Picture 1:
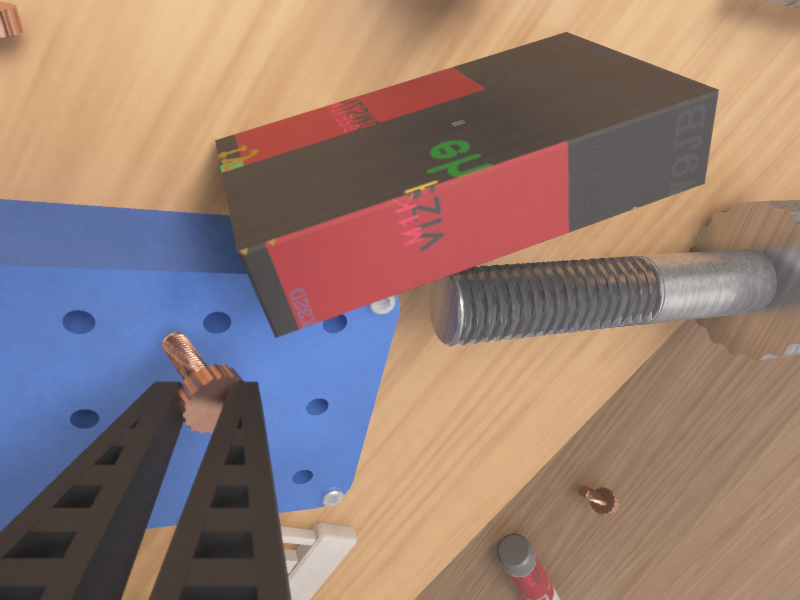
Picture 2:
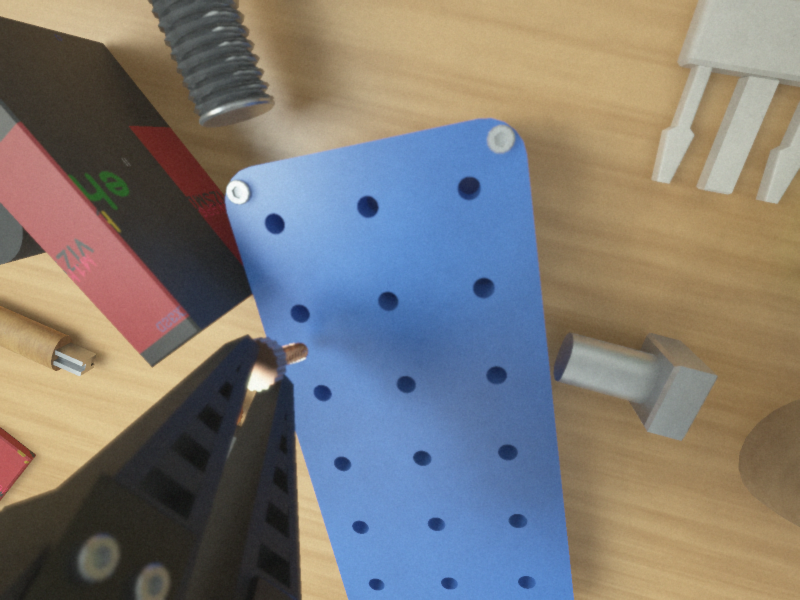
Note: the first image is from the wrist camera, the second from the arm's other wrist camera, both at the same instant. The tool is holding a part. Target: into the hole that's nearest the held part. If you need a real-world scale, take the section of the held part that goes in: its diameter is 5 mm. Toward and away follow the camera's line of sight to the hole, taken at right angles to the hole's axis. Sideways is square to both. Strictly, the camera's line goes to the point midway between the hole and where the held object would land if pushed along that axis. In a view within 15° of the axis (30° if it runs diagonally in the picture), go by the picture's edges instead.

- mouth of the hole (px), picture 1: (217, 322)
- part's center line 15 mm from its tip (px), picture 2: (270, 360)
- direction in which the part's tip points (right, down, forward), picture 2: [0.26, -0.02, 0.96]
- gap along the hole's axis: 6 mm
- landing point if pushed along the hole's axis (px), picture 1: (173, 323)
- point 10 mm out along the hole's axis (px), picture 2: (286, 327)
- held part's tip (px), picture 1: (174, 342)
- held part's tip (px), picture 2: (300, 351)
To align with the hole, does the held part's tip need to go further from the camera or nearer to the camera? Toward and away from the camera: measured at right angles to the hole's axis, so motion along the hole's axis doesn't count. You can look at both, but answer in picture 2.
nearer
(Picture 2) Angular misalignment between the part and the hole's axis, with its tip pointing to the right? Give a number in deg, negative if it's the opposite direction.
+17
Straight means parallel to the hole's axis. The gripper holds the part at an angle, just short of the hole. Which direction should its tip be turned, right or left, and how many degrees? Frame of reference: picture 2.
Left, 17 degrees
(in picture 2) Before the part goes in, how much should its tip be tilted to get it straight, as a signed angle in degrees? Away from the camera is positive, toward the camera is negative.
-8°
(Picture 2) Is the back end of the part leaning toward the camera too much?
Yes
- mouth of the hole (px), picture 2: (300, 313)
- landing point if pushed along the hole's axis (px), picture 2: (308, 341)
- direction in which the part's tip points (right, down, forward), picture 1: [-0.60, -0.46, 0.65]
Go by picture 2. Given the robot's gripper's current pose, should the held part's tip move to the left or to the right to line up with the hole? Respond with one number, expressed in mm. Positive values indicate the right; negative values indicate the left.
-7
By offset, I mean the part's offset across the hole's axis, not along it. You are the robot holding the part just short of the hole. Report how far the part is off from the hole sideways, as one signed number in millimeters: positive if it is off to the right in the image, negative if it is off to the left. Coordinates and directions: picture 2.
+7 mm
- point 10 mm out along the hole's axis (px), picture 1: (220, 352)
